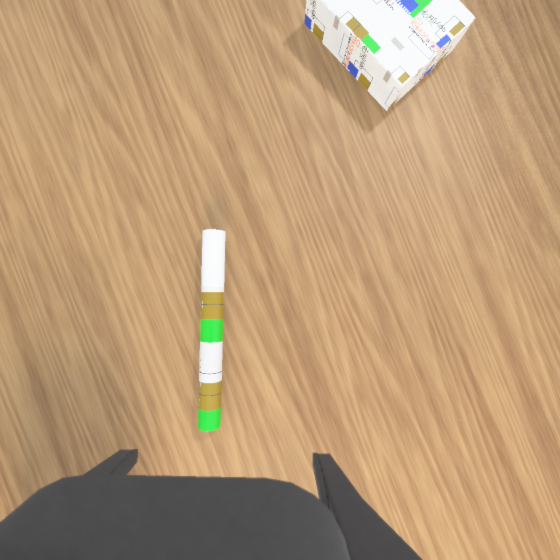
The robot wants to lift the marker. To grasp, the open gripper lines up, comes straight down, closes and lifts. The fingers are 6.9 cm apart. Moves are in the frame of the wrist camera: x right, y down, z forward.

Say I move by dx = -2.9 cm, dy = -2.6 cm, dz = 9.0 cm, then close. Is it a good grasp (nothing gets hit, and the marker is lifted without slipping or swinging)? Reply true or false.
false

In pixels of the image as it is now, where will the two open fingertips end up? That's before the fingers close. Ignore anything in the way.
[153, 343] and [256, 346]

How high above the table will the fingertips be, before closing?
2.3 cm

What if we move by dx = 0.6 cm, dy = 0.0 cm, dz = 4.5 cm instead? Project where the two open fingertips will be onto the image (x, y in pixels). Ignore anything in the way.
[186, 409] and [315, 412]

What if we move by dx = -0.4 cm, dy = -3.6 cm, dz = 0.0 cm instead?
[127, 364] and [301, 368]

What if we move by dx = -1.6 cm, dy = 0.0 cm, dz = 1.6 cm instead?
[119, 435] and [273, 438]

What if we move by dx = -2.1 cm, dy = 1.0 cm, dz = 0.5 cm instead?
[92, 473] and [260, 477]

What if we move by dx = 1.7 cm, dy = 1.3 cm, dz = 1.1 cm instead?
[189, 470] and [349, 473]

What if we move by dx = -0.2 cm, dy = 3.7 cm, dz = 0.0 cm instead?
[132, 548] and [306, 551]

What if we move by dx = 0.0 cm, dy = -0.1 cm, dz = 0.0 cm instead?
[138, 451] and [312, 454]
